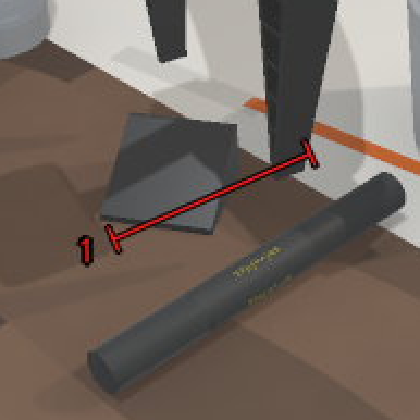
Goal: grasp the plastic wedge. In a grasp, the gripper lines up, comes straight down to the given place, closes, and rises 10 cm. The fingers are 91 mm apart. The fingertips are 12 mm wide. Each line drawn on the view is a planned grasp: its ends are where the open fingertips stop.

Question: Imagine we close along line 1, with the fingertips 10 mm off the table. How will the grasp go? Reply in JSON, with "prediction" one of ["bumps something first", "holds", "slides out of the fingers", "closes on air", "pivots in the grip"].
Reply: {"prediction": "slides out of the fingers"}
